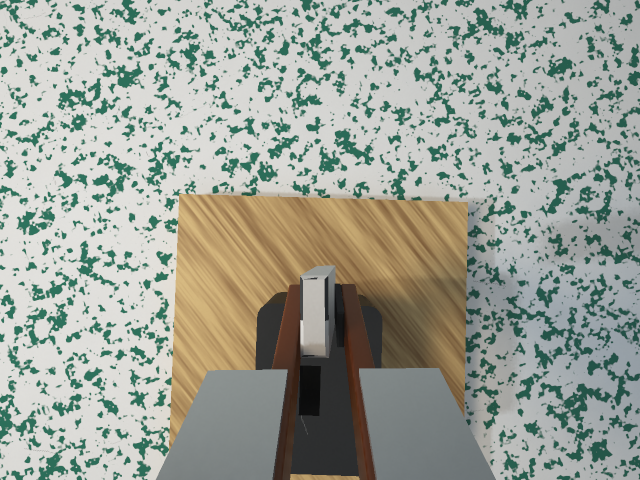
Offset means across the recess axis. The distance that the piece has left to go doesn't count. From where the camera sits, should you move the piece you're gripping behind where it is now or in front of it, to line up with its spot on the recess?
Behind
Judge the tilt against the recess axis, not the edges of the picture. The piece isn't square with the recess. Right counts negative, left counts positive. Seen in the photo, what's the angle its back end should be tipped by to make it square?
-5°
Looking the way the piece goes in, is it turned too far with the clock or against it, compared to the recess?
Against it
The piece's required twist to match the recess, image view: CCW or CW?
CW
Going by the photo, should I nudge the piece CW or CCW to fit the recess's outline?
Nudge it 2° CW.
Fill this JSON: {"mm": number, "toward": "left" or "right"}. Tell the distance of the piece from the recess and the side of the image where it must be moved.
{"mm": 4, "toward": "left"}
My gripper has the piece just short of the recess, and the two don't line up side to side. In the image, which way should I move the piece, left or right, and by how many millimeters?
Left, 4 mm
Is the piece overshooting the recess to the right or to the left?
right
